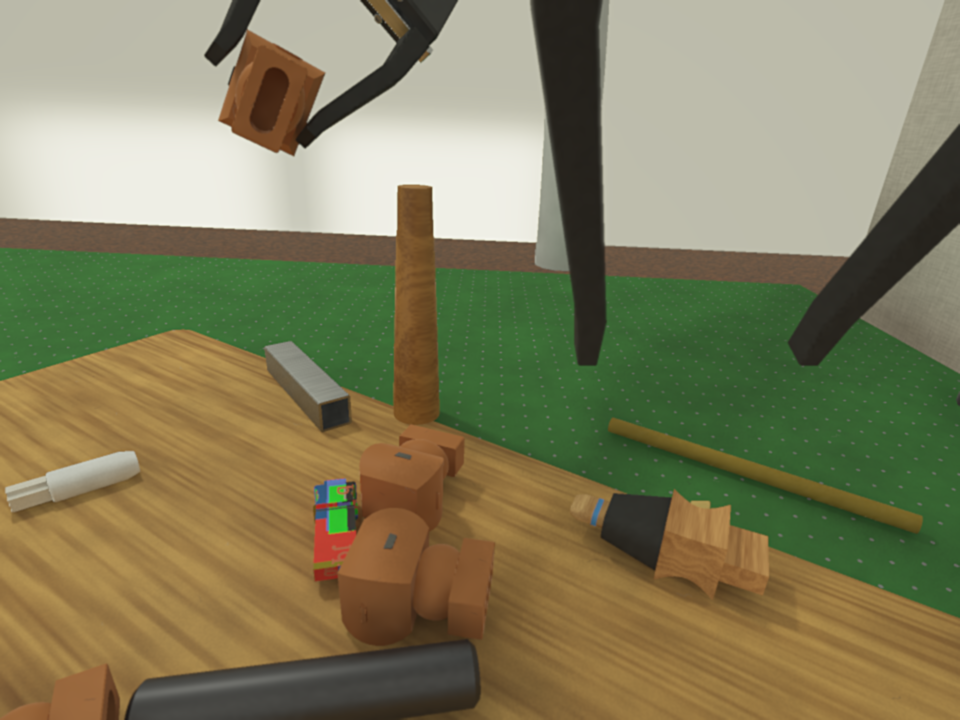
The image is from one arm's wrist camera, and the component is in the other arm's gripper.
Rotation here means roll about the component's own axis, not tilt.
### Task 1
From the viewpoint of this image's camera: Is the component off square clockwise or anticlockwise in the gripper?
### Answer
Anticlockwise
